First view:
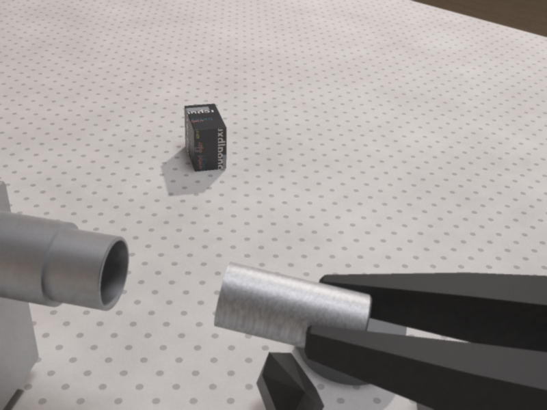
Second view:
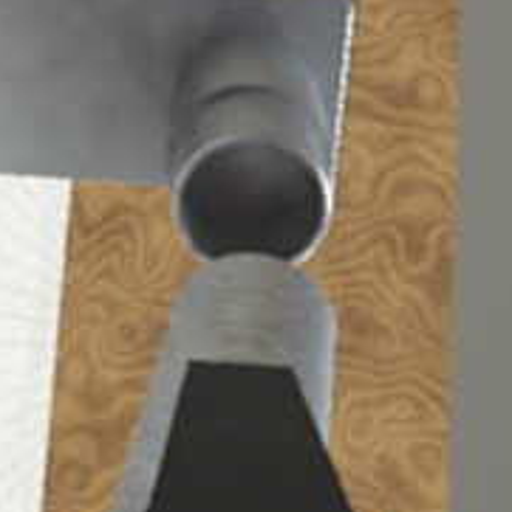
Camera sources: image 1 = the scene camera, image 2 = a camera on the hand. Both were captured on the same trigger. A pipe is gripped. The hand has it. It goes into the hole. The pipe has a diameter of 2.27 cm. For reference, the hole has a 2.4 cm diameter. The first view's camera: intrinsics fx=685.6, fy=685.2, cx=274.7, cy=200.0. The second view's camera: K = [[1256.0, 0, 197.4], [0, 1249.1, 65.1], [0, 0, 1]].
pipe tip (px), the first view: (222, 293)
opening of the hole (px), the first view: (114, 273)
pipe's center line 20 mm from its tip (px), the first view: (279, 307)
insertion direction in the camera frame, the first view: [-0.98, -0.15, 0.15]
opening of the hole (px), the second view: (251, 207)
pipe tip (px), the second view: (252, 326)
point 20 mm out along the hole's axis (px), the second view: (254, 261)
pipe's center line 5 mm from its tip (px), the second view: (249, 346)
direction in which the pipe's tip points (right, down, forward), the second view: [0.14, -0.33, 0.93]
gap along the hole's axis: 39.3 mm
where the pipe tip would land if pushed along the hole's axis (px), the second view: (246, 209)
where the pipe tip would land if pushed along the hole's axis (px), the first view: (115, 274)

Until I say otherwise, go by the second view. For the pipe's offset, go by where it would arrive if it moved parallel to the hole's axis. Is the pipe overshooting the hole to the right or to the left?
left

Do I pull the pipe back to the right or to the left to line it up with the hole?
right

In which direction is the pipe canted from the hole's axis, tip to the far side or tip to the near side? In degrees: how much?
1 degree to the near side

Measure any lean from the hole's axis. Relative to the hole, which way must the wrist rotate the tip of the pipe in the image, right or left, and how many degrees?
Left, 7 degrees

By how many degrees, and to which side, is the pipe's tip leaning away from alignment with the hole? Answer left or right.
7 degrees, right
